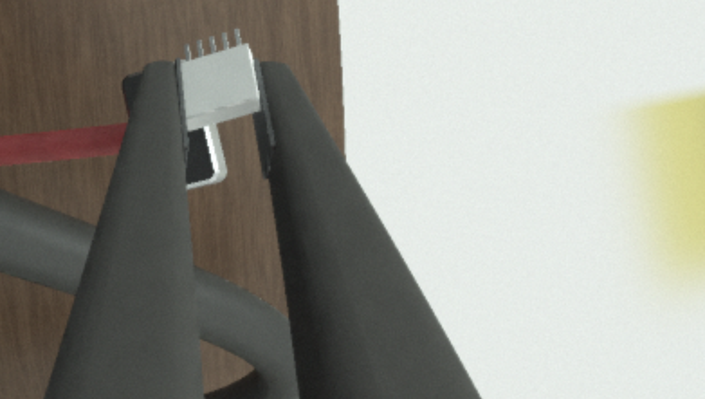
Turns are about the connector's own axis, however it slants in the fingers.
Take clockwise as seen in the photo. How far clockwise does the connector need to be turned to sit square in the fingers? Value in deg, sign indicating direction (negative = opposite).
23

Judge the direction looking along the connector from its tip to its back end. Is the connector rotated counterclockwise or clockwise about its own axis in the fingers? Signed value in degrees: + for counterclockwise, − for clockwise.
-23
